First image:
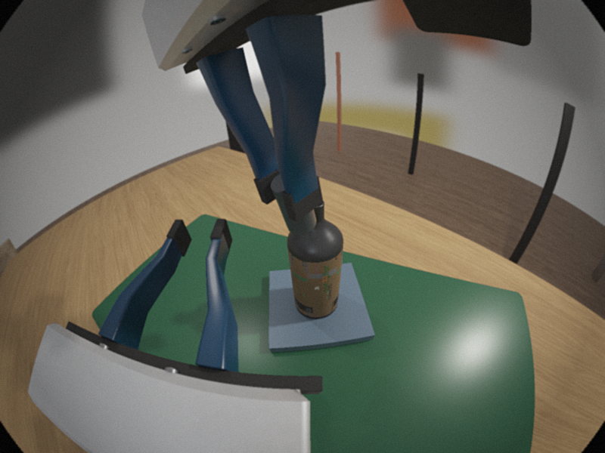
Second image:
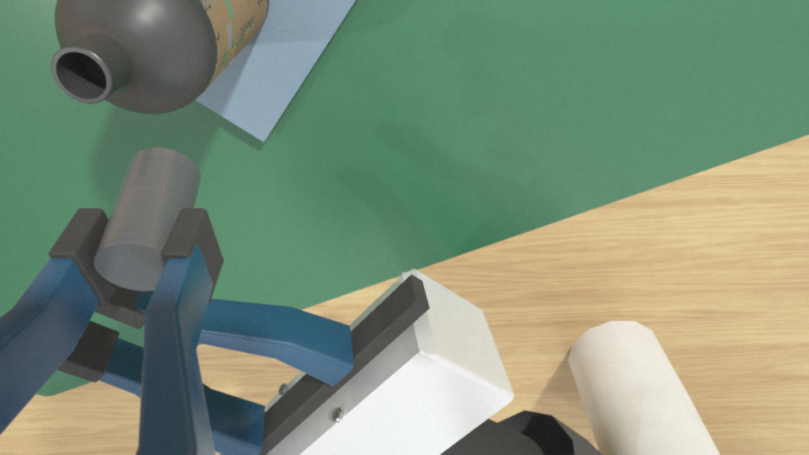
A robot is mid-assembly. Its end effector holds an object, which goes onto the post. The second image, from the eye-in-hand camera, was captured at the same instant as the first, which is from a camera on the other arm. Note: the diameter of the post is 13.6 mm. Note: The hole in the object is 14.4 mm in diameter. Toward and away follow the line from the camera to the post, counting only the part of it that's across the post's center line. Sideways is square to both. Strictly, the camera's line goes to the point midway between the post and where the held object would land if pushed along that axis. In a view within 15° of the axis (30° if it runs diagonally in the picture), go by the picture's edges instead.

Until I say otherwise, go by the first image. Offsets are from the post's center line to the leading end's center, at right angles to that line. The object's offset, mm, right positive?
-8.3 mm
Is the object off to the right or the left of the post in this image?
The left
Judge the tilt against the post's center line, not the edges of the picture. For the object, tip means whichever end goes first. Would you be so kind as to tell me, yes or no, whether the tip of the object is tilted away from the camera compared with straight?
Yes
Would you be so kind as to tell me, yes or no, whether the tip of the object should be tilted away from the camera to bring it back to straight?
No
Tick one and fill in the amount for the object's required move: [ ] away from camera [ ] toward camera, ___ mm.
Away from camera, 26.9 mm
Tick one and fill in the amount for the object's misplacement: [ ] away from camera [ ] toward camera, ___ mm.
Toward camera, 26.9 mm
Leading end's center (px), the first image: [301, 223]
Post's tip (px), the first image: [314, 202]
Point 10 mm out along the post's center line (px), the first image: [313, 189]
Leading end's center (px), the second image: [166, 172]
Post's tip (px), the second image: [81, 76]
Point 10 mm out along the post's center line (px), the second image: [58, 89]
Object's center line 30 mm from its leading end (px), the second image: [138, 265]
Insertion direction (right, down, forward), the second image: [-0.02, -0.54, 0.84]
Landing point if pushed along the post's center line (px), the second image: [169, 168]
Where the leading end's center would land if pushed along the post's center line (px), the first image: [301, 226]
